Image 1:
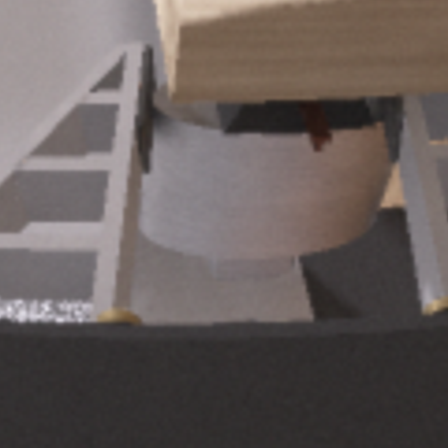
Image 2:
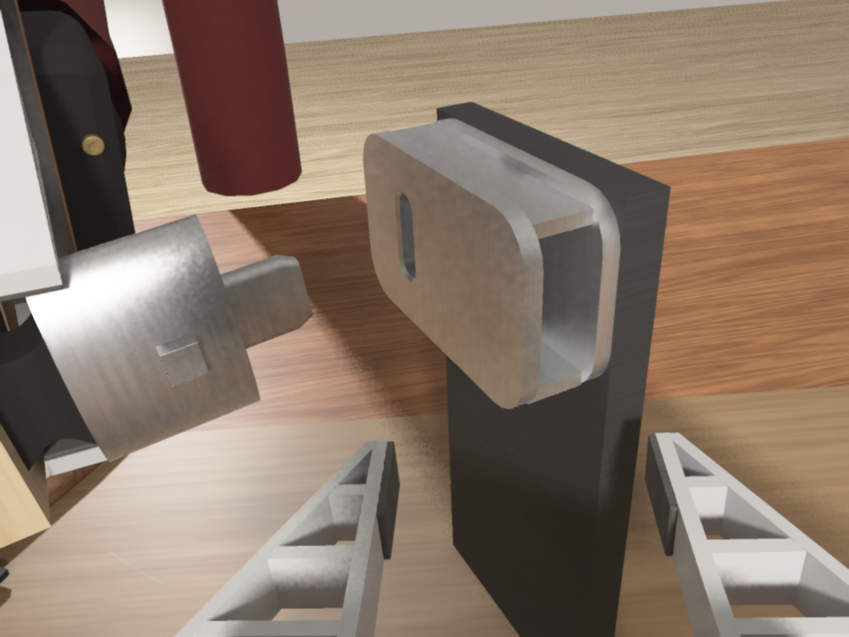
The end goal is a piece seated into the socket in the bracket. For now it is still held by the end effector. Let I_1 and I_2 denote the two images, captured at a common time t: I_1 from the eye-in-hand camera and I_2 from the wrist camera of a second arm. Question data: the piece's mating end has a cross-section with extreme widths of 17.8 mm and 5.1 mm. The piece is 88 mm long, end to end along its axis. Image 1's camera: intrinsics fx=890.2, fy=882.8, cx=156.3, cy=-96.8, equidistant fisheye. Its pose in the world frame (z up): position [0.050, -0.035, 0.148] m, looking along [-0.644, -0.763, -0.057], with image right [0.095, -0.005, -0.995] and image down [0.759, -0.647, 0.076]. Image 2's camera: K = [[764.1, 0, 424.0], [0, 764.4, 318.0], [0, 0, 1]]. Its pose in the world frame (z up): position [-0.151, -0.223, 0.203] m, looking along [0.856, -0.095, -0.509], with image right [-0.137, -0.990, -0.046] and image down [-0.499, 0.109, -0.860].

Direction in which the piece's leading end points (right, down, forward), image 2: [0.88, -0.35, 0.31]
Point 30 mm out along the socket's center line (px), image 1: (222, 262)
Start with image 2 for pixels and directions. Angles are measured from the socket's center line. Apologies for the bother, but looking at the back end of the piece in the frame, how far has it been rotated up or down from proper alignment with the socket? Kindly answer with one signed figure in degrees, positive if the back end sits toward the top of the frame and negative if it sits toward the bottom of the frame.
-5°
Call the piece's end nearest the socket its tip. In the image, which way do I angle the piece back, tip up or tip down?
Tip down
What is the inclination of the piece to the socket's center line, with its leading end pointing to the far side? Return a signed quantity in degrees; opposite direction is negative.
-3
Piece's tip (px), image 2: (303, 286)
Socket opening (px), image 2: (405, 237)
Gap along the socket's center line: 25.3 mm
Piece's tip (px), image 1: (248, 271)
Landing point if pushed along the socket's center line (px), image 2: (407, 259)
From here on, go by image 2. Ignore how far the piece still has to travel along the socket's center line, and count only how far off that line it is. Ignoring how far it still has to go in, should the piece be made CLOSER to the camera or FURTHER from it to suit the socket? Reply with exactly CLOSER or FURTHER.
CLOSER
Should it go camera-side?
Yes.
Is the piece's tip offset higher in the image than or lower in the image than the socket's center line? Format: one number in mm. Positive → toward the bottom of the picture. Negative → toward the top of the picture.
+4.9
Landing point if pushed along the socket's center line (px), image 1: (244, 334)
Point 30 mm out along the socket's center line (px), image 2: (278, 269)
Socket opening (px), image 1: (220, 338)
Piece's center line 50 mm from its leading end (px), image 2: (68, 372)
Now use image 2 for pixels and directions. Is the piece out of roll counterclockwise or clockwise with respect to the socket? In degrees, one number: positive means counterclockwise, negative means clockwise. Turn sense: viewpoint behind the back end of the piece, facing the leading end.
0
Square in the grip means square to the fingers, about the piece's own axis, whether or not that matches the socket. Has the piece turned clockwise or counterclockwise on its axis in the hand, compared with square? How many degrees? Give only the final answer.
Counterclockwise, 9°
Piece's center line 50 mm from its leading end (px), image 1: (290, 97)
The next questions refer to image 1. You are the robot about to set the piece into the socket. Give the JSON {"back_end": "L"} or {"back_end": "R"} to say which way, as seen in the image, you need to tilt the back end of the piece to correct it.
{"back_end": "L"}
